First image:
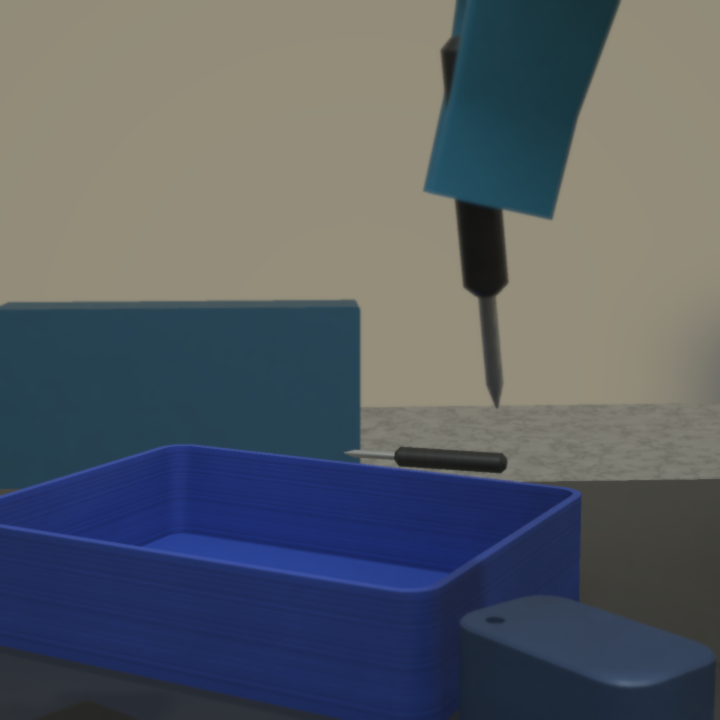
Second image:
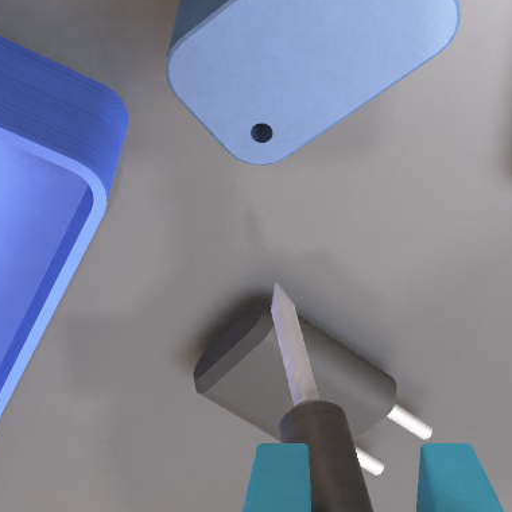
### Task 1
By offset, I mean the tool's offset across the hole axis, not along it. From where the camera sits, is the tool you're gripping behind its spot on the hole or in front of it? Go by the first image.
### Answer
In front
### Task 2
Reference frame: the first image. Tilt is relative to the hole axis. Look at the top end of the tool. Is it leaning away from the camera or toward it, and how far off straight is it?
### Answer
Toward the camera, 11 degrees
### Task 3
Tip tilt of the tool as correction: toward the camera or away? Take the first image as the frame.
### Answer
As correction, the tip should be tilted 11° toward the camera.
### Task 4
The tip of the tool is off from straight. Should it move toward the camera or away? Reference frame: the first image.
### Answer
toward
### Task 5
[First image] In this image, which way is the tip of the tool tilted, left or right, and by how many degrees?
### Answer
Right, 5 degrees
